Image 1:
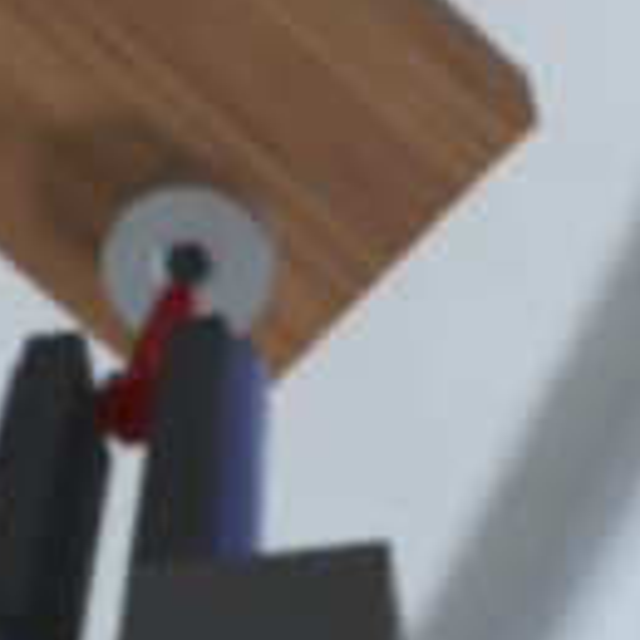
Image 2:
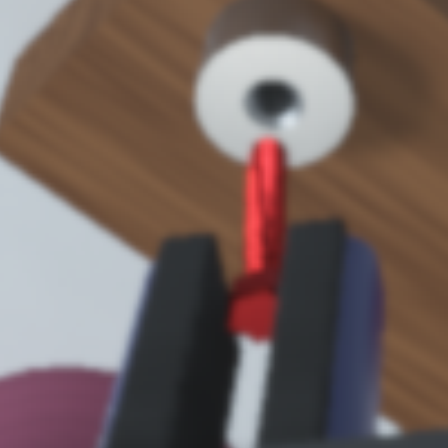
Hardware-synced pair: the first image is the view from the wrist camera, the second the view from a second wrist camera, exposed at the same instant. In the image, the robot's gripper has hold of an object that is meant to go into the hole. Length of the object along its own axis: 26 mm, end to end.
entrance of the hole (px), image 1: [186, 269]
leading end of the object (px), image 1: [176, 300]
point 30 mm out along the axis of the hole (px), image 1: [154, 388]
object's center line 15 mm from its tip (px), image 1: [153, 361]
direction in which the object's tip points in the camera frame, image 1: [0.00, -0.27, 0.96]
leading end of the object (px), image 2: [268, 151]
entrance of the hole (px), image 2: [273, 103]
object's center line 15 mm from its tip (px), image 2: [265, 241]
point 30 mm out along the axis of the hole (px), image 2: [252, 285]
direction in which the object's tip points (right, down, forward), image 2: [-0.11, -0.53, 0.84]
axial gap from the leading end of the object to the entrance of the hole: 8.7 mm
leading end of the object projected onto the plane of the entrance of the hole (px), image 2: [274, 103]
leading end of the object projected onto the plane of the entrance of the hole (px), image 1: [185, 269]
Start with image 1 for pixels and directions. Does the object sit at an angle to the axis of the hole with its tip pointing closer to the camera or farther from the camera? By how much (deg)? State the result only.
1° closer
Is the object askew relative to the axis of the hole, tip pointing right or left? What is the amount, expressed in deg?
2° right
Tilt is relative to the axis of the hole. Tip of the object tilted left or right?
Right
